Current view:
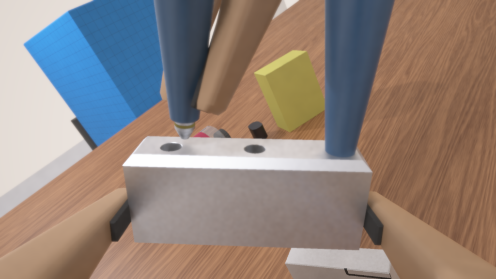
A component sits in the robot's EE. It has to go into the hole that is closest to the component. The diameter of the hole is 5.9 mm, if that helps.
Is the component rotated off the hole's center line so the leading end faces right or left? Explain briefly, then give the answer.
Leading end at [184, 137]
30 mm back along its center line: [184, 30]
If it were straight, that would be at [177, 27]
The difference has a component of 6.7 px right
At about 4.1 px/mm, that's 6.7 / 4.1 = 1.6 mm
Its rear end leans asin(1.6 / 30) = 3° that way, so its leading end points left
=> left
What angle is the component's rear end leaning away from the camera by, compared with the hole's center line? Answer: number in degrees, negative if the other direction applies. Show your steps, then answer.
If it were straight, the component would be seen about 67° from end-on
It's seen about 60° from end-on
Its rear end leans 67 - 60 = 7° closer to the camera, so its leading end points farther from the camera
=> -7
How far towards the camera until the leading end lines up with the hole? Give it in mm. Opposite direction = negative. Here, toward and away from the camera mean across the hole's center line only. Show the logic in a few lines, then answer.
Leading end at [184, 137], hole at [171, 146]
Gap along the axis ≈ 1.6 mm
Pushed straight in, it lands at [185, 142]
Its miss has a component of 3.0 px farther from the camera
Scale that way ≈ 1.42 px/mm
Offset = 3.0 / 1.42 = 2.1 mm
=> 2.1
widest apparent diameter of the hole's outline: 21 px
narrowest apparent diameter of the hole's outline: 9 px
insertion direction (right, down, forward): [-0.01, 0.92, 0.40]
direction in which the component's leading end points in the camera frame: [-0.09, 0.87, 0.49]
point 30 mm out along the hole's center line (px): [161, 35]
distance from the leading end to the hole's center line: 4.6 mm
